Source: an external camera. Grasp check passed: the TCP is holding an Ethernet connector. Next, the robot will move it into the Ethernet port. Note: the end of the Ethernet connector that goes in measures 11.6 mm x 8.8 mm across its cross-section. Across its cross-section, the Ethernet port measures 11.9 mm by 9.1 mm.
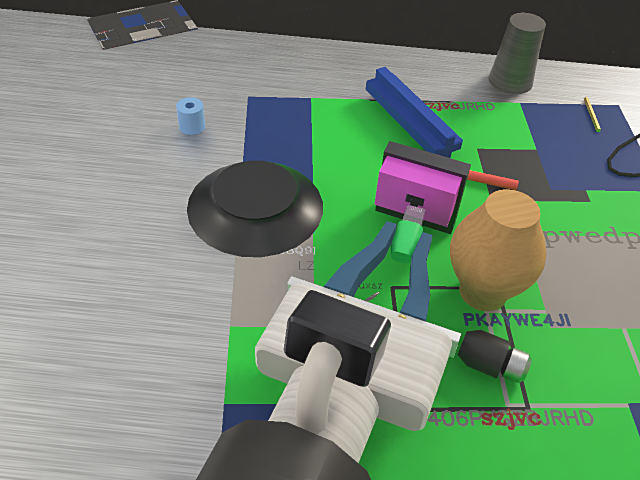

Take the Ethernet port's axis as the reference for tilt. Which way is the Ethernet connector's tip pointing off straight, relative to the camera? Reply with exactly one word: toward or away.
toward
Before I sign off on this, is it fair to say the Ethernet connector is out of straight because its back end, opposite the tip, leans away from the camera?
Yes
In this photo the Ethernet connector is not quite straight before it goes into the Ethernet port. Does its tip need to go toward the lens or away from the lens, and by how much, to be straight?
Away from the lens, 4°
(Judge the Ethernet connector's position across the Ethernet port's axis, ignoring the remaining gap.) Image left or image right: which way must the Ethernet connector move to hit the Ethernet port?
Image left
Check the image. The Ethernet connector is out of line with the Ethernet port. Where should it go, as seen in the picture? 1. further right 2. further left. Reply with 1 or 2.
2
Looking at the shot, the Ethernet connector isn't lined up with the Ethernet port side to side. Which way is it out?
Right
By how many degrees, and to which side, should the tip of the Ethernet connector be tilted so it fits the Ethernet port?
4° to the right
